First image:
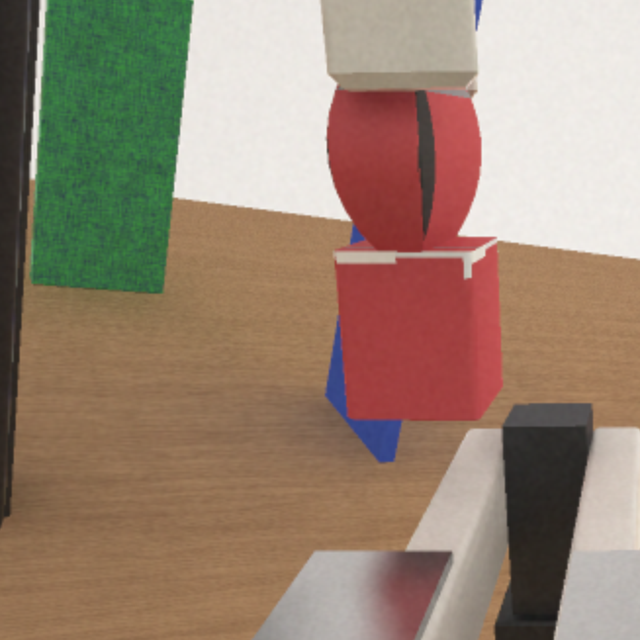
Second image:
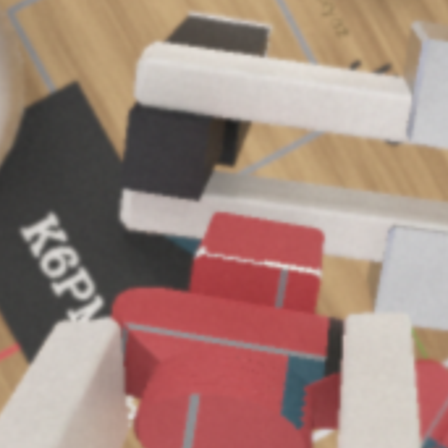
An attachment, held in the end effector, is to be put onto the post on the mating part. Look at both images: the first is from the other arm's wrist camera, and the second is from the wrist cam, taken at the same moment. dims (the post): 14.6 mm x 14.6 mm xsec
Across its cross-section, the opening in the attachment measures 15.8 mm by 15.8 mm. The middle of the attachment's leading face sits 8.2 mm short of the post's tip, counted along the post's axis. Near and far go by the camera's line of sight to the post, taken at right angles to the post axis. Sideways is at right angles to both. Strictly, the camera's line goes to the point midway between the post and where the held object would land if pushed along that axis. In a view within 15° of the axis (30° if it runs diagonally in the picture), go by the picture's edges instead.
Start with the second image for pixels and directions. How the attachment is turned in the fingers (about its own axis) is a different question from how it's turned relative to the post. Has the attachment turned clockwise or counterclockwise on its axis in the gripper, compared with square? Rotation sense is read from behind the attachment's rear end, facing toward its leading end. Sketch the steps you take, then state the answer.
Across its leading end, its midline runs from (204, 263) to (316, 282)
Square in the fingers, that would run from (204, 274) to (317, 271)
So it's rolled about 12° clockwise
Answer: clockwise
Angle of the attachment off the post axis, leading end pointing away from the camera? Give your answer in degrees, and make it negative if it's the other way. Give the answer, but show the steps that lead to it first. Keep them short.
If it were straight, the attachment would be seen about 20° from end-on
It's seen about 19° from end-on
Its rear end leans 20 - 19 = 1° closer to the camera, so its leading end points farther from the camera
Answer: 1
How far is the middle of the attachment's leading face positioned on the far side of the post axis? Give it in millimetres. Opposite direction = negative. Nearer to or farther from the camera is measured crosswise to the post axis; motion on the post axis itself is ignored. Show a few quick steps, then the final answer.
The second image: leading end at (260, 272), post at (164, 156)
The first image: leading end at (429, 402), post at (548, 414)
Let g be the gap along the axis, d the offset away from the second image's camera, and s the offset to the right in the second image
s ≈ 23.7 mm
In the second image it looks 8.4 mm out along the axis: 0.29 g + 0.94 d - 0.17 s = 8.4
In the first image it looks 2.8 mm out along the axis: 0.96 g + 0.1 d - 0.26 s = 2.8
Solving: g = 8.2 mm, d = 10.7 mm
Answer: 10.7
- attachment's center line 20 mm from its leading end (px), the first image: (421, 275)
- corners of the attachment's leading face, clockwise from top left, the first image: (344, 419), (386, 384), (504, 386), (479, 421)
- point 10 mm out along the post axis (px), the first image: (546, 360)
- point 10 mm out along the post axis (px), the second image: (155, 171)
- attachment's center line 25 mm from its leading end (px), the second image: (248, 323)
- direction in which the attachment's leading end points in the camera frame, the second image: [0.02, -0.28, 0.96]
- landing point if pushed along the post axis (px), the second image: (264, 257)
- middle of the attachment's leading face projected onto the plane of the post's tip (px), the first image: (433, 451)
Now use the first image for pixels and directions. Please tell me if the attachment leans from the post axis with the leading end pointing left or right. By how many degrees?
1° left
